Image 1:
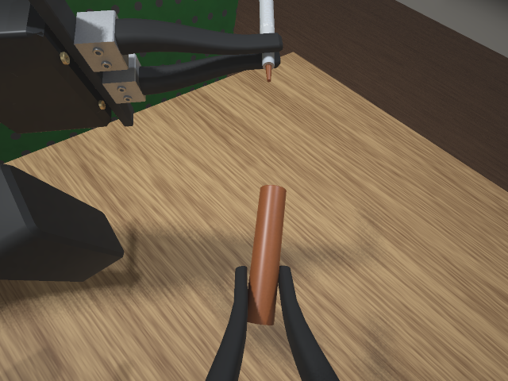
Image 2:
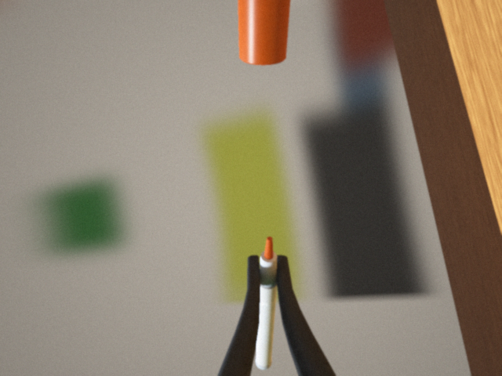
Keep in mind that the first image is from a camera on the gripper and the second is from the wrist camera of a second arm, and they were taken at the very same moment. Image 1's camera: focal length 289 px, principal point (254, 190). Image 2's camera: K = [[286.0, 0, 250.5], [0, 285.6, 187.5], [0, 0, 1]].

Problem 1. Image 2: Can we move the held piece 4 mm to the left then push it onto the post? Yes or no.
No. That move goes the wrong way. Tilt the held piece's back end 8° away from the viewer, pivoting on its leading end. Shift the held piece 4 mm to the right. Then push it straight on.
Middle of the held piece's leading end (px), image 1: (273, 189)
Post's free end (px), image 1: (269, 80)
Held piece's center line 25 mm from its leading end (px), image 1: (267, 247)
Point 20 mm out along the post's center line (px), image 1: (270, 115)
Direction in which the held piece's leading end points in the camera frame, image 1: [0.12, -0.94, 0.31]
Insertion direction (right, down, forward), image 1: [-0.01, -0.95, 0.31]
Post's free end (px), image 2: (269, 238)
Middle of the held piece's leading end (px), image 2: (262, 58)
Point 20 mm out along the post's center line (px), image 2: (271, 191)
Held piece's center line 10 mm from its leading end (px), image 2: (263, 9)
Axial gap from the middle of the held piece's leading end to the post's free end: 59 mm
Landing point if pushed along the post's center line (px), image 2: (258, 238)
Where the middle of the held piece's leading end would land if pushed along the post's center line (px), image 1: (269, 75)
